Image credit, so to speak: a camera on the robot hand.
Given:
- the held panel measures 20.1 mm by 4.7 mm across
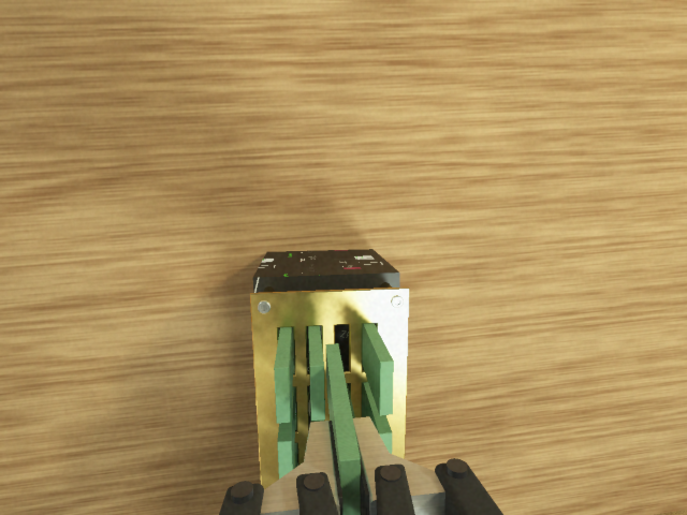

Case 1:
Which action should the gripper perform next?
Tilt the held panel's tail end 4° towards the camera, pivoting on its tip. Shift the held panel 5.3 mm right and 2.3 mm away from the camera. Then slide it straight in.
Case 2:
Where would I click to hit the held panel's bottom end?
(332, 368)
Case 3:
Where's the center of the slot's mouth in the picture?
(342, 349)
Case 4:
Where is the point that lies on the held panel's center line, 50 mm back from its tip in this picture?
(348, 478)
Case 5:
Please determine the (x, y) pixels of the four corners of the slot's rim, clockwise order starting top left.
(334, 325), (349, 324), (349, 372), (335, 373)
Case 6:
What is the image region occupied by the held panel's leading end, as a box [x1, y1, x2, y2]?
[325, 343, 339, 392]
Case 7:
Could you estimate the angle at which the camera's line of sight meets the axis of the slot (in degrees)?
26°
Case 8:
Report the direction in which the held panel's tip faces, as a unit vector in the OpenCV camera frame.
[-0.10, -0.25, 0.96]
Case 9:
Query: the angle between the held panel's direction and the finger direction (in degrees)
6°
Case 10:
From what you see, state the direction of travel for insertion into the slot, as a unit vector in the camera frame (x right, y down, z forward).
[-0.11, -0.19, 0.98]
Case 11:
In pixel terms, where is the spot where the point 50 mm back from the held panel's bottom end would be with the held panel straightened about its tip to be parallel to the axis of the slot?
(349, 467)
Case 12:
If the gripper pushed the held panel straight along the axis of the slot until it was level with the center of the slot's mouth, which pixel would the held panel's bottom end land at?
(329, 347)
